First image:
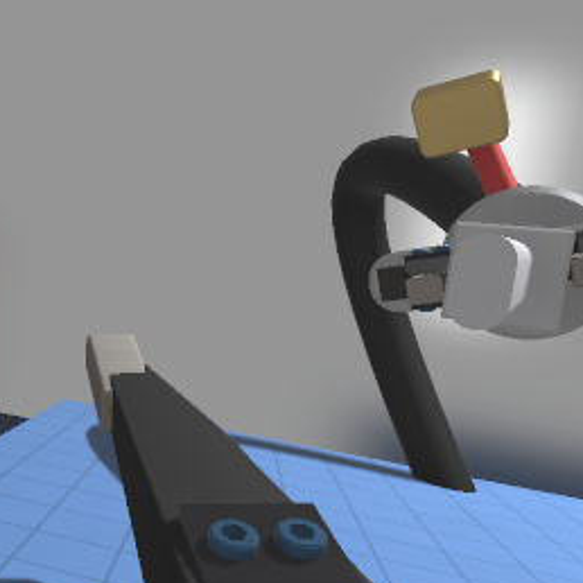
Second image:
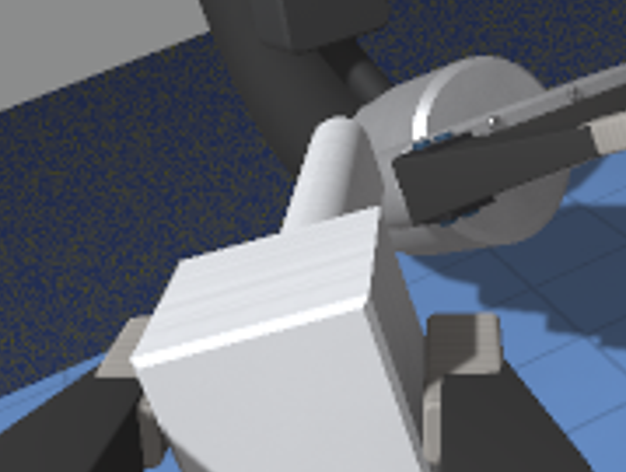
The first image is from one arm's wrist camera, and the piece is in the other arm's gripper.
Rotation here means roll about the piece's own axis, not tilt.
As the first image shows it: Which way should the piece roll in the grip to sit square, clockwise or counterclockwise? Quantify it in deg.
Counterclockwise, 15.5 degrees
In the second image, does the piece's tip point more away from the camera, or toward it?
Away
